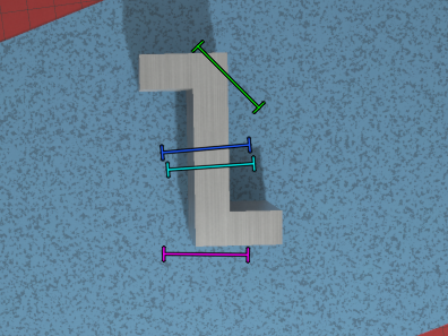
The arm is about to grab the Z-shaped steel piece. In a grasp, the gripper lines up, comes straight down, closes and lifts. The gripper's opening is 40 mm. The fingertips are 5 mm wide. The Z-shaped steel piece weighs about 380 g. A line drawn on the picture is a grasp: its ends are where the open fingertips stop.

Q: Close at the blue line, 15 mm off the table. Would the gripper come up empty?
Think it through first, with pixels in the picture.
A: Open fingertips: (162, 152) and (249, 144)
Way in: clear.
The fingers overlap it by 9 mm from their tips.
Width at the pads: 14 mm
Once gripped, the pads press on it head-on.
Weight: about 380 g
Center of mass: (206, 148), 0 mm horizontally from the middle of where it's gripped
The pads can hold that.
Answer: No
